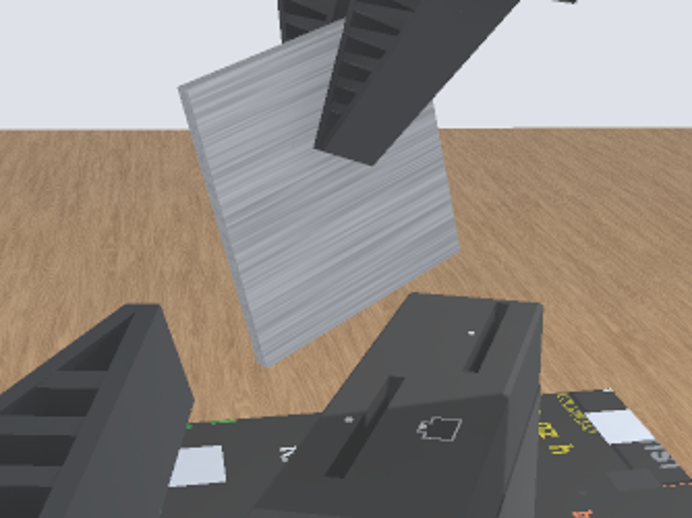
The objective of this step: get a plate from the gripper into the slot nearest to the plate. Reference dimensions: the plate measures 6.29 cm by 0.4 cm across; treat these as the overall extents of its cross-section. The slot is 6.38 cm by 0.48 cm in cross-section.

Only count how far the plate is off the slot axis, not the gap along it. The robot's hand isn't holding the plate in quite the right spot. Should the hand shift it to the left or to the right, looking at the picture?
It should shift it to the right.

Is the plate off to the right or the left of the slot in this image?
The left

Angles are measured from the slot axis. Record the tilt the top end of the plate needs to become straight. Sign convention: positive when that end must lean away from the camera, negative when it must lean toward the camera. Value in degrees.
13°

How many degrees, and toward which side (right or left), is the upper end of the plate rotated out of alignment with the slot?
12° to the left

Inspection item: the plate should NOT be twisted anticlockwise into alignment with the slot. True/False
False

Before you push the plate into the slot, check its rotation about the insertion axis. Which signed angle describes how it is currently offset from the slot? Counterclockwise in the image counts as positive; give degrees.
-37°

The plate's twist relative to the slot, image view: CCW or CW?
CW
